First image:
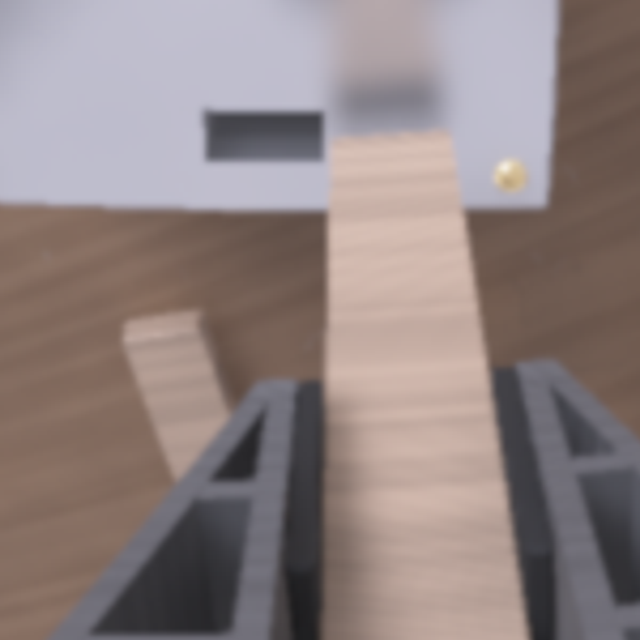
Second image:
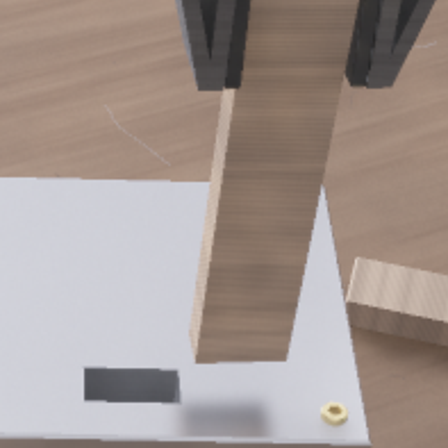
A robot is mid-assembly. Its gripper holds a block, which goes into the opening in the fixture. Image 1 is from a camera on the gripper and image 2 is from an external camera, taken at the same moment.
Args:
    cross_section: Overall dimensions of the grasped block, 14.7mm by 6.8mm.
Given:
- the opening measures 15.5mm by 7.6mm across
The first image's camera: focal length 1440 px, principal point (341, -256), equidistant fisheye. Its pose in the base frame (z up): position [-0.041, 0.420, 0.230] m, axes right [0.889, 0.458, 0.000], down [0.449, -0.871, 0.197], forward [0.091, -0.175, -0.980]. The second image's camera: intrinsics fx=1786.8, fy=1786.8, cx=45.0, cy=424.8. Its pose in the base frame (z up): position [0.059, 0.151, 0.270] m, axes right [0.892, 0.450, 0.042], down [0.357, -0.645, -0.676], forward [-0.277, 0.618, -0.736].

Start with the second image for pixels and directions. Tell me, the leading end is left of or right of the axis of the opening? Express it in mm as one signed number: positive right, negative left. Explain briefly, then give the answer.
Leading end at (237, 349), opening at (132, 385)
Gap along the axis ≈ 7.6 mm
Pushed straight in, it lands at (231, 382)
Its miss has a component of 98.0 px right
Scale that way ≈ 6.21 px/mm
Offset = 98.0 / 6.21 = 15.8 mm
=> 15.8
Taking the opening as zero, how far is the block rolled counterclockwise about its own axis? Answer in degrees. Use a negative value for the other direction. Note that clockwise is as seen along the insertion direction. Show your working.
Across its leading end, its midline runs from (194, 350) to (279, 348)
Matched to the opening, that would run from (194, 348) to (280, 350)
So it's rolled about 4° counterclockwise
=> 4
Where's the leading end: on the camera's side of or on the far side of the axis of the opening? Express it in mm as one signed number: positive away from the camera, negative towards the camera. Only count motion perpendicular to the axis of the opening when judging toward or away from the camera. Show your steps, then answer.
The second image: leading end at (237, 349), opening at (132, 385)
The first image: leading end at (391, 156), opening at (264, 136)
Let g be the gap along the axis, d the offset away from the second image's camera, and s the offset to the right in the second image
s ≈ 15.8 mm
In the second image it looks 7.5 mm out along the axis: 0.7 g + 0.72 d - 0.03 s = 7.5
In the first image it looks 0.8 mm out along the axis: 0.46 g - 0.89 d + 0.04 s = 0.8
Solving: g = 7.6 mm, d = 3.7 mm
=> 3.7
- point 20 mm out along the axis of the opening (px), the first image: (255, 213)
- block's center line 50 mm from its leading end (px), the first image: (408, 401)
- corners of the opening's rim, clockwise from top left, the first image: (202, 109), (324, 110), (324, 162), (205, 161)
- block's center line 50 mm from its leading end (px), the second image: (280, 93)
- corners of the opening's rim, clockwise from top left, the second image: (83, 367), (178, 369), (181, 403), (84, 401)
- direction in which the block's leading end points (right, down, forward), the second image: [-0.04, 0.68, 0.74]
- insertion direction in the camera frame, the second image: [-0.04, 0.68, 0.74]
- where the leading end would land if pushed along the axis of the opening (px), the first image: (390, 129)
